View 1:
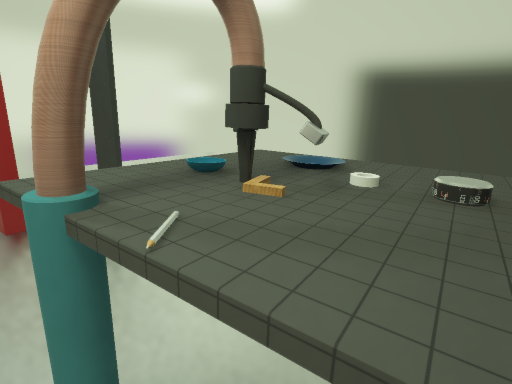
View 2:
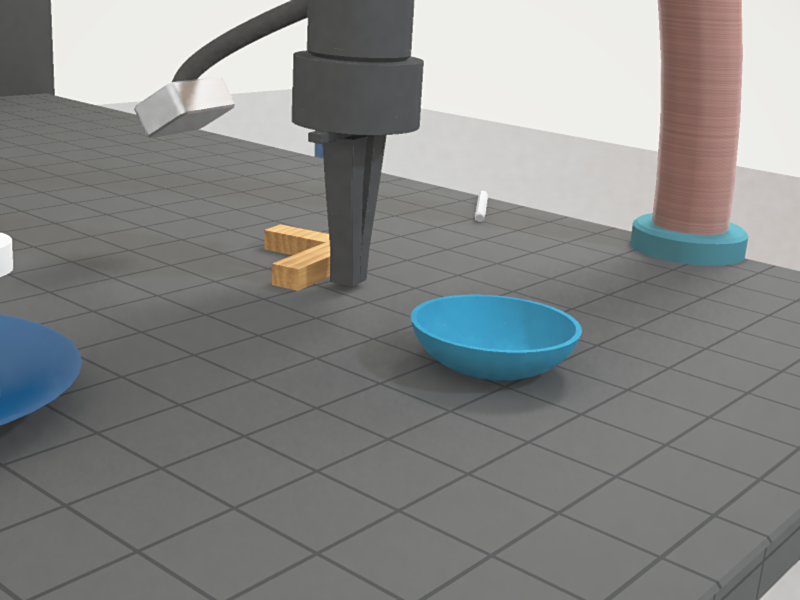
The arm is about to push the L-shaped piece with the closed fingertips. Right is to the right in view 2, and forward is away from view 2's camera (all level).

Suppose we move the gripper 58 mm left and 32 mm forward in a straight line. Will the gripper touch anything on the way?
Yes.
